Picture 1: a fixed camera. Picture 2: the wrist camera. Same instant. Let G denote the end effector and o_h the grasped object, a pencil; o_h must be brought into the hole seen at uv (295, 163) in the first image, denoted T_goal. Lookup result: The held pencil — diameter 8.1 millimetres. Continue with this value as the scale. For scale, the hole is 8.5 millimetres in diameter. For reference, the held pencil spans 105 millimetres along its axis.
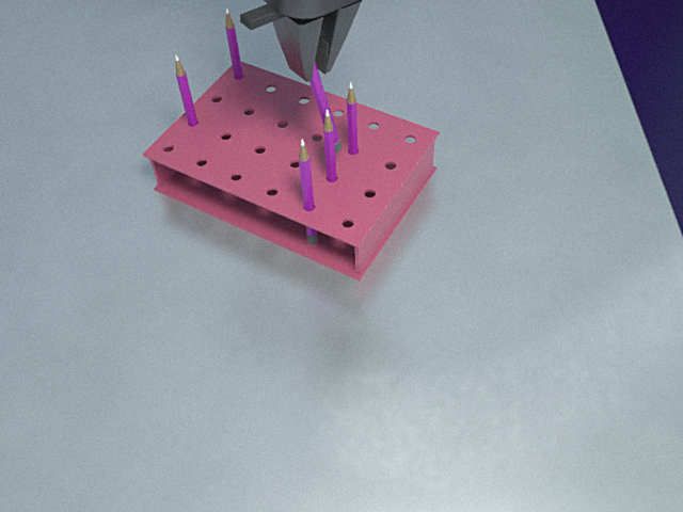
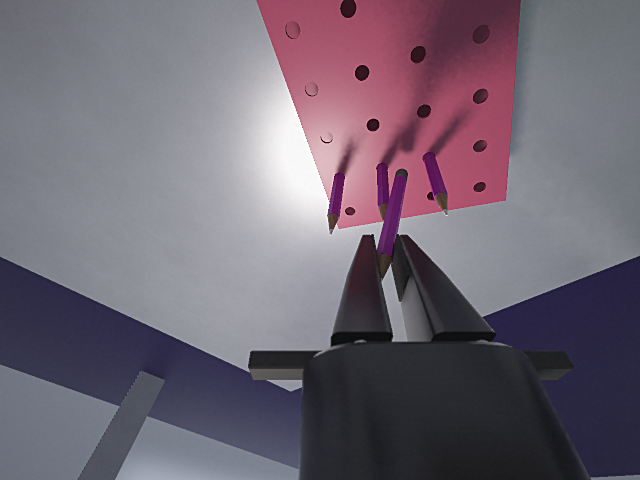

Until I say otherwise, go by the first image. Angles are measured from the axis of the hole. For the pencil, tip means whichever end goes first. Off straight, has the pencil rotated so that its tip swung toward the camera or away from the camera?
Away from the camera
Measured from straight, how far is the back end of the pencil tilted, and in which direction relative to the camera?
3°, toward the camera
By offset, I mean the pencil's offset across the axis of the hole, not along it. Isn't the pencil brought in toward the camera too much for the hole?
Yes
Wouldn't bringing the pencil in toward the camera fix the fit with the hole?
No
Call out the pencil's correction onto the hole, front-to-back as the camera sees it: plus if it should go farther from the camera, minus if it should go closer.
+6.6 mm
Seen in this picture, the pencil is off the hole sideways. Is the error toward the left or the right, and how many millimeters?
Toward the right, 31.9 mm
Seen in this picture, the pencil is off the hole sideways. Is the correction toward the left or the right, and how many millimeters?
Toward the left, 31.9 mm
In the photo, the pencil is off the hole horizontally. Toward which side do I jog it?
The left side
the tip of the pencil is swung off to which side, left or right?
right
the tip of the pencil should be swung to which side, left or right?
left
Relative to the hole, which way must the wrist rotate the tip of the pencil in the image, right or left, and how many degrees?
Left, 10 degrees
